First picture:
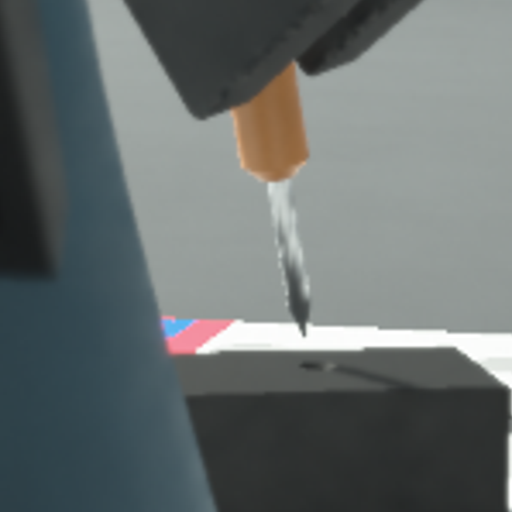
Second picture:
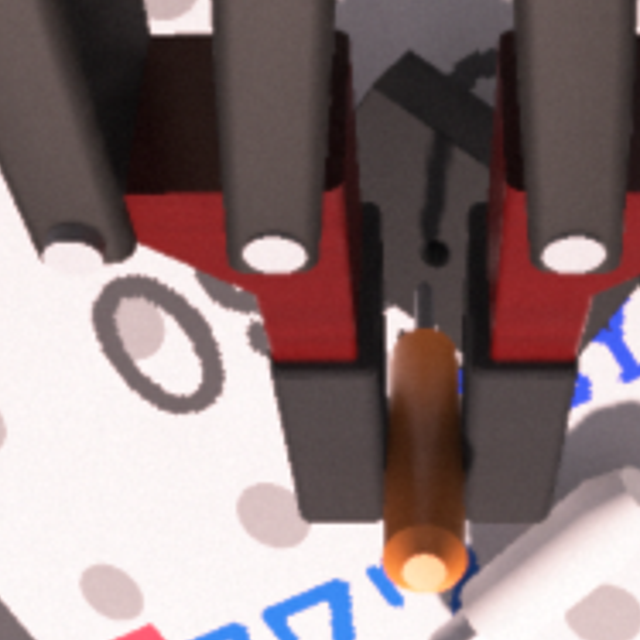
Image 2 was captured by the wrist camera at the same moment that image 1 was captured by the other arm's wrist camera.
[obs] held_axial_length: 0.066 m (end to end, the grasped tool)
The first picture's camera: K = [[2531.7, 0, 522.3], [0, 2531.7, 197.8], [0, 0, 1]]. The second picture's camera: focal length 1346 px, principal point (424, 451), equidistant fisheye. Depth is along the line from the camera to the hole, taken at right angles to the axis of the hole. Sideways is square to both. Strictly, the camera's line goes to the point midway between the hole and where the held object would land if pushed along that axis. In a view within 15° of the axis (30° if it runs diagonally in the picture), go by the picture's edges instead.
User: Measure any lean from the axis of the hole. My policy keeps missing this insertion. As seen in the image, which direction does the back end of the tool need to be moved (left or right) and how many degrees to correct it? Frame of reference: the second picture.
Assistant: Left, 12 degrees
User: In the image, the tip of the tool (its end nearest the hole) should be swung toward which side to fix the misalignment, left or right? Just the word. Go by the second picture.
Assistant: right
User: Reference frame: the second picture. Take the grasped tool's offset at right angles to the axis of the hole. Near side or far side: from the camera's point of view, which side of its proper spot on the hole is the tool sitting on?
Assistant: Far side
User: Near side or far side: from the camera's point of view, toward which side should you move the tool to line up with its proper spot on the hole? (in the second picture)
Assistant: Near side
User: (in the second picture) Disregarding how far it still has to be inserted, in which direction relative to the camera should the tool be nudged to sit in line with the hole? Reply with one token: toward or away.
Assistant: toward
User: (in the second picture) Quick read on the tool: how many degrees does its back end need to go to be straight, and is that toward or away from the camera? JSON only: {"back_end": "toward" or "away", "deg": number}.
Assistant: {"back_end": "away", "deg": 7}
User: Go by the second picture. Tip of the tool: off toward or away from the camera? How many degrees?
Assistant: Away, 7°
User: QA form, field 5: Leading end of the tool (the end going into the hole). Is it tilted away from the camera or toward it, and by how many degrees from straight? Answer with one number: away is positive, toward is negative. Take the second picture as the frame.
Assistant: 7°
